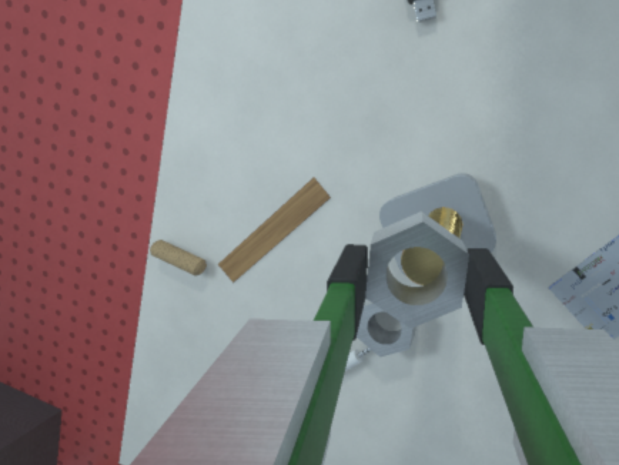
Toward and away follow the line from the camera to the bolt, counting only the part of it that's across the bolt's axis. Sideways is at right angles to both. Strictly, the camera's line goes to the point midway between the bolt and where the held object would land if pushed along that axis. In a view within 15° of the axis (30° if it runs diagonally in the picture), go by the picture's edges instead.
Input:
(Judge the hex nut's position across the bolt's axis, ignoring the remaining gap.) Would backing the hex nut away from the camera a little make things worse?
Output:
No
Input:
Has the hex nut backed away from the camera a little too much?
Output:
No
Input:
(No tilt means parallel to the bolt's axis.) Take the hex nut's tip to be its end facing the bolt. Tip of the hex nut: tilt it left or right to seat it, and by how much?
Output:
Right by 10°
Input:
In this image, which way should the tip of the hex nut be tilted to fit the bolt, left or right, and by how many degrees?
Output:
Right, 10 degrees
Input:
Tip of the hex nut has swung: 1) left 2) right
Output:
1
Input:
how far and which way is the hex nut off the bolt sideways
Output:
4 mm left
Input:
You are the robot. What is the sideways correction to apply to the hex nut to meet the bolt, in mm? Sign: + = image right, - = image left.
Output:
+4 mm
